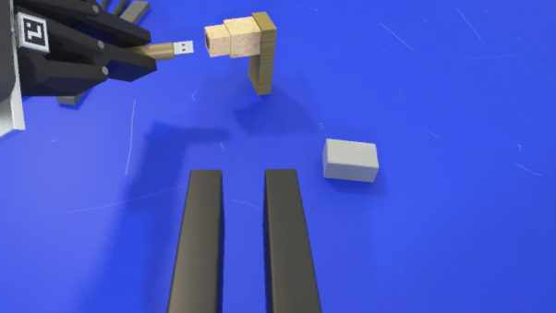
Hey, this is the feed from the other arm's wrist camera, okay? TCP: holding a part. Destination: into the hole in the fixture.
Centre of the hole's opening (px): [207, 42]
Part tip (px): [193, 48]
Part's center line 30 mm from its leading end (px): [145, 54]
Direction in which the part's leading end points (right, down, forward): [0.99, -0.10, 0.04]
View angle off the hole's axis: 79.5 degrees
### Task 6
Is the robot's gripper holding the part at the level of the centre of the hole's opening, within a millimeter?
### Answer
No
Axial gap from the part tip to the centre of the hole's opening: 10.8 mm
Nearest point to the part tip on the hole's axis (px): [191, 44]
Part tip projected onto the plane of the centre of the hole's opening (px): [209, 46]
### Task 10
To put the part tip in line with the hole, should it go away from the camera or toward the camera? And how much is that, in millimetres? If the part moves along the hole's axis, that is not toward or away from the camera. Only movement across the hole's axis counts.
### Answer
Can't tell exactly from this view: probably between 3.0 mm away and 18.0 mm away. I'd look again from closer, or from another side.
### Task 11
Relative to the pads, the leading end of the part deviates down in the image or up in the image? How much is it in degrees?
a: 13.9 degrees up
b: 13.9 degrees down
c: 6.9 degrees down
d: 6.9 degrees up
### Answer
c
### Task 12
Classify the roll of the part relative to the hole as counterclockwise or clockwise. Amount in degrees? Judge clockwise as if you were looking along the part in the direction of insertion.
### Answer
Unclear from this view: somewhere between 59.0 degrees clockwise and 22.0 degrees clockwise. I'd look again from closer, or from another side.
